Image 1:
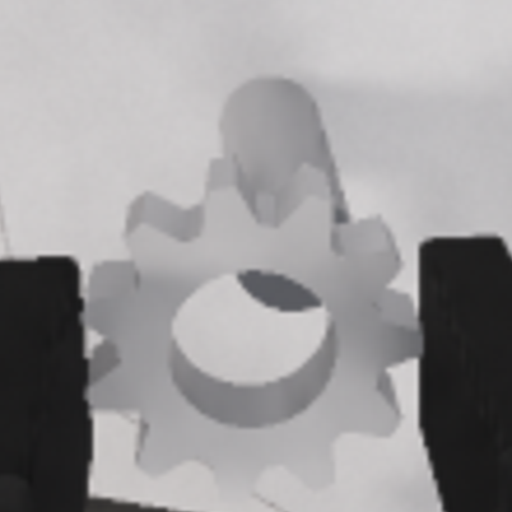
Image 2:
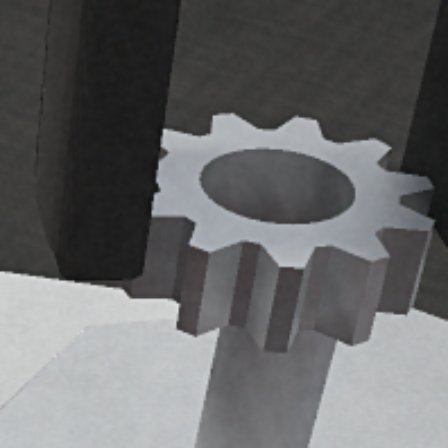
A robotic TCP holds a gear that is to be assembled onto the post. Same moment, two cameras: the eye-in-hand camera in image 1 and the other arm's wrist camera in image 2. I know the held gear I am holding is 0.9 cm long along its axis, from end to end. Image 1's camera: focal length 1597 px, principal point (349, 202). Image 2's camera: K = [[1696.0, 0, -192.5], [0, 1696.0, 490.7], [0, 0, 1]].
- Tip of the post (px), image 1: (295, 253)
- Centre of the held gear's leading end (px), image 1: (249, 311)
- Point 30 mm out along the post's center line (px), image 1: (326, 409)
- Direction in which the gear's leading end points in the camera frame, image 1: [-0.08, -0.31, 0.95]
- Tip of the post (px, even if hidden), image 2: (288, 287)
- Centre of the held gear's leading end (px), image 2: (261, 267)
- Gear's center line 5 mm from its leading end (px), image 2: (270, 220)
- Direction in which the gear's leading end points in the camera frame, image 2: [0.01, 0.77, 0.64]
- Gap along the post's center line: 4.6 mm
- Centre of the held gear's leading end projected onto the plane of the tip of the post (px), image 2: (252, 308)
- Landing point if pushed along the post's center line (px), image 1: (247, 290)
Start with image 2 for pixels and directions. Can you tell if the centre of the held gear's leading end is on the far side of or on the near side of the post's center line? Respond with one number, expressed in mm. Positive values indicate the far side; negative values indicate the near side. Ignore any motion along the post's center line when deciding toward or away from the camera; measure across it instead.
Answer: -4.6
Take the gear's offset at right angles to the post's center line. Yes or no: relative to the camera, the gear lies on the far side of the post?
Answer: No
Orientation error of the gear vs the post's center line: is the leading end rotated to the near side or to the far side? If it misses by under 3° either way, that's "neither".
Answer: neither
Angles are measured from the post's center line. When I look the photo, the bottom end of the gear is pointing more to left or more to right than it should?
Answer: right
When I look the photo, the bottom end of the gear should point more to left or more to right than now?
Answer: left
